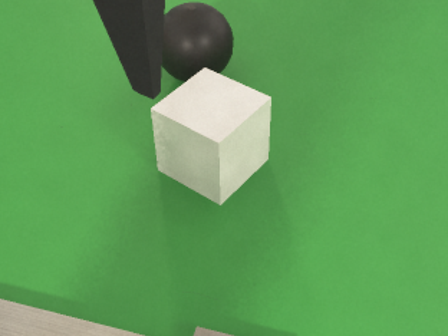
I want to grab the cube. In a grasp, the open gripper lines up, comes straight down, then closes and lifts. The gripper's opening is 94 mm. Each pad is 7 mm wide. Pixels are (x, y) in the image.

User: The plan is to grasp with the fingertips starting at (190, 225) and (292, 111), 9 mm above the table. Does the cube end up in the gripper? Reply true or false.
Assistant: true
